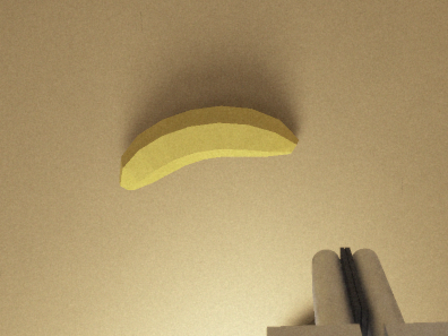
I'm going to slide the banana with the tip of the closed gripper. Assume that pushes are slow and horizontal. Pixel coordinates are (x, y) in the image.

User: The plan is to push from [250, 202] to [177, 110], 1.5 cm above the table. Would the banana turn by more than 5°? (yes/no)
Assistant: yes
